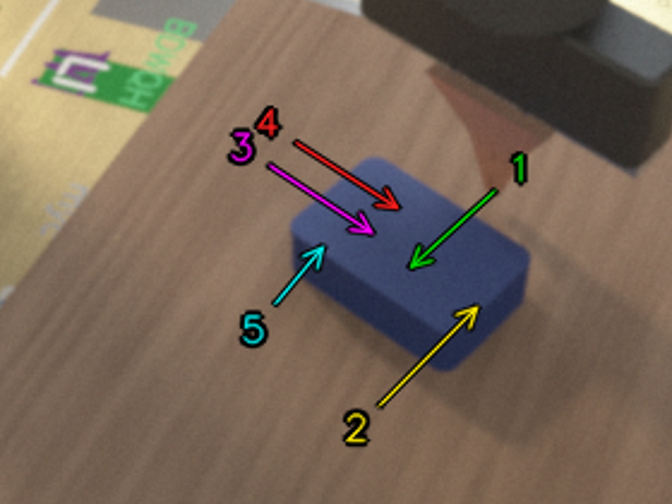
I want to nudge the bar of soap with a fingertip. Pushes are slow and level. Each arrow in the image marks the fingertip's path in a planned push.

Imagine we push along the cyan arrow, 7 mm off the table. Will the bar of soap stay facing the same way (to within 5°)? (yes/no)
no
